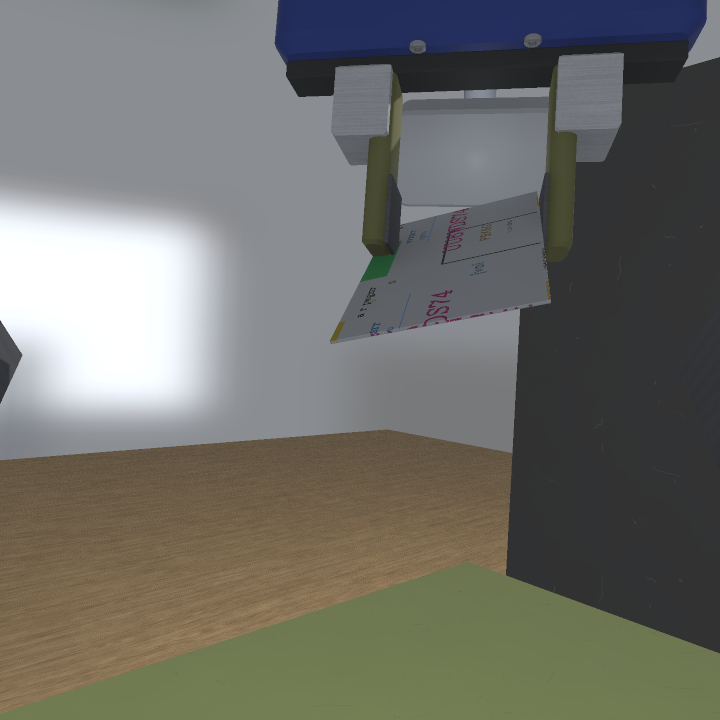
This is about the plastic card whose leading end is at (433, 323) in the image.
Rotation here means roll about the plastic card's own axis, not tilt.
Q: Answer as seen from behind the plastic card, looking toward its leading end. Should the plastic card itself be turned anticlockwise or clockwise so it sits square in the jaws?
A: anticlockwise

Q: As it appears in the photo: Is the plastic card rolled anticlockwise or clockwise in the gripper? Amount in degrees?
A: anticlockwise, 14.3 degrees
